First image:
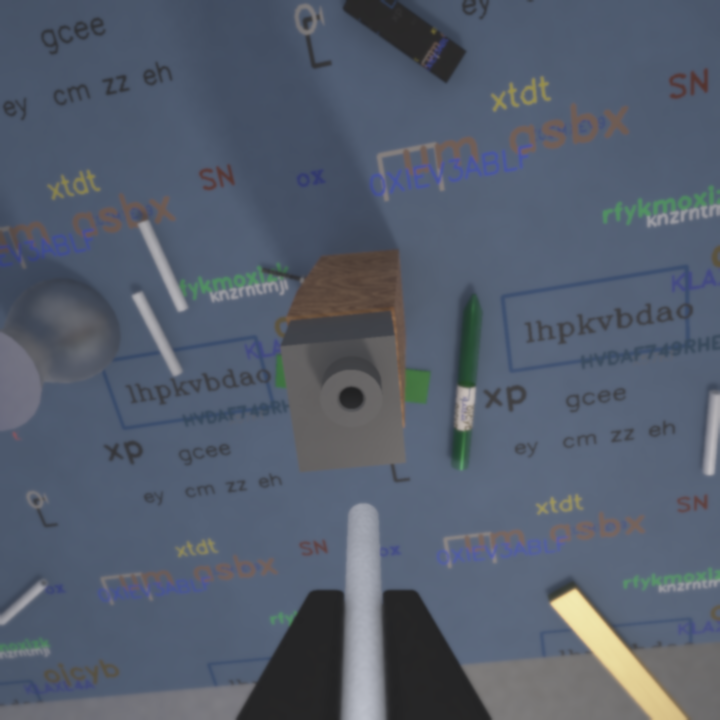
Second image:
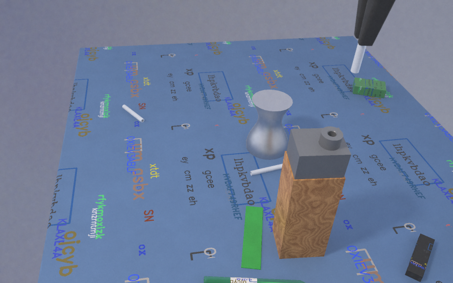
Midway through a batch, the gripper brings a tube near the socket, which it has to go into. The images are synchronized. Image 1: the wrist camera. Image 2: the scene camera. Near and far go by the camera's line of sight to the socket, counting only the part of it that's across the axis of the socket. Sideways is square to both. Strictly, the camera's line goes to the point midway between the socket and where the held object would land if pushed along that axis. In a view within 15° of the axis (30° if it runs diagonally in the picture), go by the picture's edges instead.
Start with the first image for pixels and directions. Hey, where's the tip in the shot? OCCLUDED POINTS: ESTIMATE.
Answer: (363, 516)
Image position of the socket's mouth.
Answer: (351, 398)
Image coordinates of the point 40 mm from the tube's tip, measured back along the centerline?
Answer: (363, 682)
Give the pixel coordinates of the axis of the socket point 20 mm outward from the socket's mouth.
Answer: (350, 428)
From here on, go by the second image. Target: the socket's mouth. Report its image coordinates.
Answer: (332, 133)
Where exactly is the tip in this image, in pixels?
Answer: (354, 71)
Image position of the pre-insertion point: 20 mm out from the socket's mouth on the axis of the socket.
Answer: (337, 115)
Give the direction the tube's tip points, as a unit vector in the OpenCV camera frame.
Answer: [-0.04, 0.75, 0.66]
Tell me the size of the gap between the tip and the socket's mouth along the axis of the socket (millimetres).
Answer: 65.2 mm
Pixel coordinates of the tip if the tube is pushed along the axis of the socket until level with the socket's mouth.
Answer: (336, 136)
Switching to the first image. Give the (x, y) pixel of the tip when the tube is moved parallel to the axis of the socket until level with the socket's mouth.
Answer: (363, 389)
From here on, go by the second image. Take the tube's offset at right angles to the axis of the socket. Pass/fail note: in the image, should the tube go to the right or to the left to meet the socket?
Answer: To the left
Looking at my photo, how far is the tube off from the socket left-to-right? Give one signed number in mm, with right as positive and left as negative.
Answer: +4.0 mm
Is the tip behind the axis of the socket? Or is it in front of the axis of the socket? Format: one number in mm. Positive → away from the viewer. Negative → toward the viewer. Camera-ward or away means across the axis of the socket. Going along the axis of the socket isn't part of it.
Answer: -2.4
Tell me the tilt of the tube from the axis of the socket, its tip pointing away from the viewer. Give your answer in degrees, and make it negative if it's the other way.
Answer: 0
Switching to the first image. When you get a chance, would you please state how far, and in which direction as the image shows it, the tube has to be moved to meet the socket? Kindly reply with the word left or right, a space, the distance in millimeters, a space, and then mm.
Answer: left 3.5 mm
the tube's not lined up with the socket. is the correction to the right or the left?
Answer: to the left
